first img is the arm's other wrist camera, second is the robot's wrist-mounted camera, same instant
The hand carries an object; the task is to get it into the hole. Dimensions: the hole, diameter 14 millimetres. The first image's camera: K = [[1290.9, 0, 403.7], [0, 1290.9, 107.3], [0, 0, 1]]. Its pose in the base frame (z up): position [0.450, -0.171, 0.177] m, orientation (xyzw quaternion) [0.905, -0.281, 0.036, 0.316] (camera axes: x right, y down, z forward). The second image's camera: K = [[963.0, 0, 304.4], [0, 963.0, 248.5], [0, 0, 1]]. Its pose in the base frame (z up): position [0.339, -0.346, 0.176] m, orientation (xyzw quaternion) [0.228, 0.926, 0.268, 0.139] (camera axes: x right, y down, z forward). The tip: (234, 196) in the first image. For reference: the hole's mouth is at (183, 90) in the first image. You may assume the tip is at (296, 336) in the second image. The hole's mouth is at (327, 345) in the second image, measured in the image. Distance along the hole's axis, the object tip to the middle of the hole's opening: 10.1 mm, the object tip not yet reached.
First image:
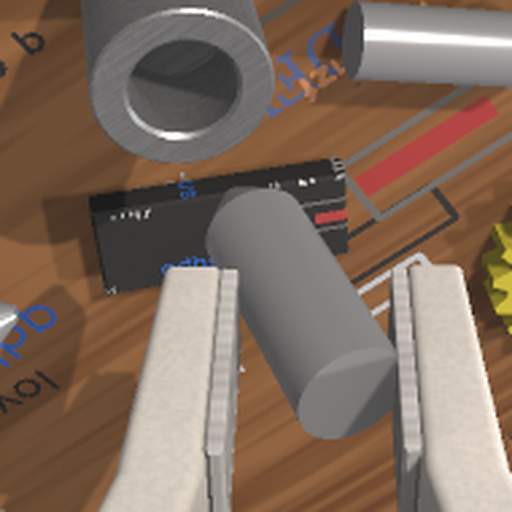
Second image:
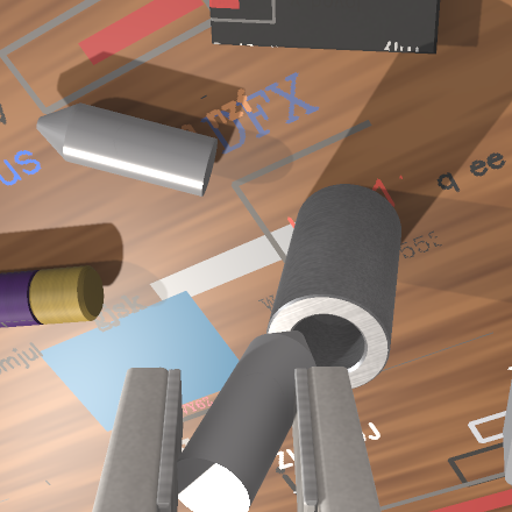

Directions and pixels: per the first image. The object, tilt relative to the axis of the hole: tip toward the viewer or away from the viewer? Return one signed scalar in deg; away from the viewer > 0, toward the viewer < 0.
-1
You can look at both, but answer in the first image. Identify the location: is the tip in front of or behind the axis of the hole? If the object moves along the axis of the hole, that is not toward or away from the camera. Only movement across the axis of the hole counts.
behind
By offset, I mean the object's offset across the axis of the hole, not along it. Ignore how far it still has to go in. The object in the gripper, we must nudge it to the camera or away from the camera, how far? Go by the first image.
To the camera, 10 mm.
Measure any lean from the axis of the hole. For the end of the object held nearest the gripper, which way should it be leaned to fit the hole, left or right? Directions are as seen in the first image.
left
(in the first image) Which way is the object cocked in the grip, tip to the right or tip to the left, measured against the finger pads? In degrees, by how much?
23° left
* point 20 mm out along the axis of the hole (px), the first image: (202, 185)
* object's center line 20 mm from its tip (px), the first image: (294, 295)
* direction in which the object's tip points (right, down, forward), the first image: [-0.44, -0.52, 0.74]
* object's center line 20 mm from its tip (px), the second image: (252, 413)
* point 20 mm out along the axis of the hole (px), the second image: (313, 421)
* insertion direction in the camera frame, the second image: [0.14, -0.56, 0.82]
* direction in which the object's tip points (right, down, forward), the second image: [0.34, -0.53, 0.78]
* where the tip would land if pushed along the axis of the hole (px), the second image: (304, 301)
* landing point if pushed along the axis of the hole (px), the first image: (223, 149)
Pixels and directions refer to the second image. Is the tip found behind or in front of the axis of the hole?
in front
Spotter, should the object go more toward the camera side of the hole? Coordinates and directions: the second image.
No
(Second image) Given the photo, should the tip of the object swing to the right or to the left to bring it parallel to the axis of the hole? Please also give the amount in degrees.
12° left
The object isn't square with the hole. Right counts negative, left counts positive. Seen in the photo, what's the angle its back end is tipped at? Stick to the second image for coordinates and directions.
12°
